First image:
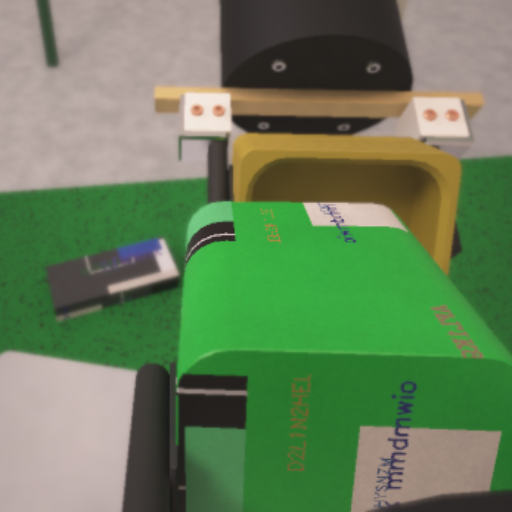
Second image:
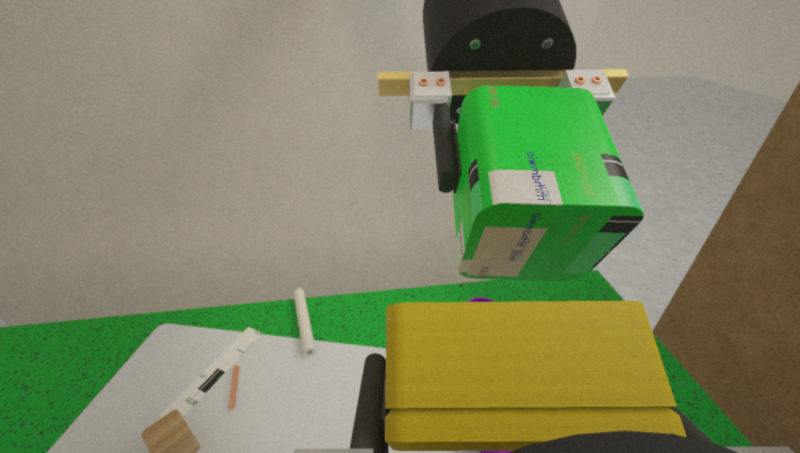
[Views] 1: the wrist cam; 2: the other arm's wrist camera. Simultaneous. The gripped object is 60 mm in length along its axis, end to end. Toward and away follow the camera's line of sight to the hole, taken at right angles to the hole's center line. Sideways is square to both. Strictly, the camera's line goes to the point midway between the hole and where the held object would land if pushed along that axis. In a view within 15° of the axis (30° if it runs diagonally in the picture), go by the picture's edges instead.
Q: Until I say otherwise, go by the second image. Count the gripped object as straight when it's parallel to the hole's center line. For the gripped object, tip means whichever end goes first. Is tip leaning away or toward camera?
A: toward

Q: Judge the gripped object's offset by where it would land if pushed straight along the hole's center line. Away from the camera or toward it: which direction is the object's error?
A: Away from the camera.

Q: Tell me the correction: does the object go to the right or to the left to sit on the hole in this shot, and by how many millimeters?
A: To the left, 20.6 millimeters

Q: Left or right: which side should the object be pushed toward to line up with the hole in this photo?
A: left
